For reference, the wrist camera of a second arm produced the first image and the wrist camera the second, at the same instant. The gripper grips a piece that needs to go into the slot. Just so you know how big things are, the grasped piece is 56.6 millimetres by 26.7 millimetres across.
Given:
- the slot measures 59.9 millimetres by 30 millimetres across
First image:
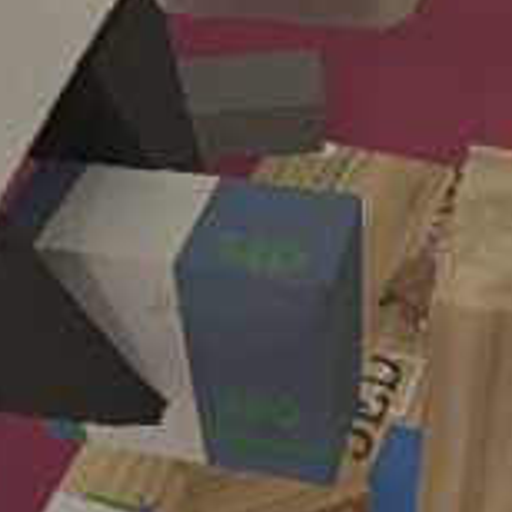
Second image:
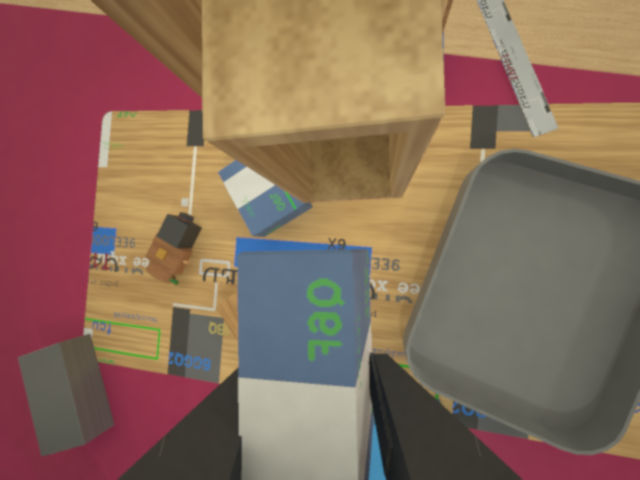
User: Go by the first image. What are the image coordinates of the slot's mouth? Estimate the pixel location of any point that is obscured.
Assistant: (439, 359)

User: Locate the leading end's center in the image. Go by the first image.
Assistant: (347, 349)

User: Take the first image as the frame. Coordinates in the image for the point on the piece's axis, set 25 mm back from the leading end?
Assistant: (228, 330)

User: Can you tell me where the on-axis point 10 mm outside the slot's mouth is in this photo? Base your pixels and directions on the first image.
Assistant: (386, 350)

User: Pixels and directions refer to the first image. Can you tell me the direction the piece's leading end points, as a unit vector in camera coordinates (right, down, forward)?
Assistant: [0.99, 0.17, -0.05]

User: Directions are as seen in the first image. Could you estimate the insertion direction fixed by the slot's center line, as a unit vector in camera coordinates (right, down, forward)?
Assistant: [0.99, 0.17, -0.05]

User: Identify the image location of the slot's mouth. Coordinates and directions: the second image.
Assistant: (340, 179)

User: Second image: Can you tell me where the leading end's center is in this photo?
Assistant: (320, 250)

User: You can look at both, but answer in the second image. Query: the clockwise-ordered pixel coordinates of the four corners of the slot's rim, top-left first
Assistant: (241, 147), (408, 131), (390, 196), (311, 200)

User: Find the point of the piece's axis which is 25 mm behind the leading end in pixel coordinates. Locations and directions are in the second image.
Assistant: (322, 330)

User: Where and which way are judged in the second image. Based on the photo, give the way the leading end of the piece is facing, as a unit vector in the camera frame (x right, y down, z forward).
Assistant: [-0.02, -1.00, 0.04]

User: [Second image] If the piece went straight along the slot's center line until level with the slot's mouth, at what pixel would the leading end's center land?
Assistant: (319, 189)

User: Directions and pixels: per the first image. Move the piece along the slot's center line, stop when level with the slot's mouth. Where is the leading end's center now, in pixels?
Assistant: (443, 365)

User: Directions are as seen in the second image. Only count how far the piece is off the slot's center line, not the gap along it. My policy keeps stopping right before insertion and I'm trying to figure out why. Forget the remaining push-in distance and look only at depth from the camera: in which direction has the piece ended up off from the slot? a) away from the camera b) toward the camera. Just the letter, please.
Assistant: a

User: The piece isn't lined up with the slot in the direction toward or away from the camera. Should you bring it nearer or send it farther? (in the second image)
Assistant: Nearer

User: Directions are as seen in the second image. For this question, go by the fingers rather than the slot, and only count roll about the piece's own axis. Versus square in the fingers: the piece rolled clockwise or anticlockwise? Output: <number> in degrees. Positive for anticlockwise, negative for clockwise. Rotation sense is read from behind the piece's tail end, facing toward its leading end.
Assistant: 13

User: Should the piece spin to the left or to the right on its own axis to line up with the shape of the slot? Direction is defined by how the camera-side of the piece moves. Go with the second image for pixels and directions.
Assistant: Right
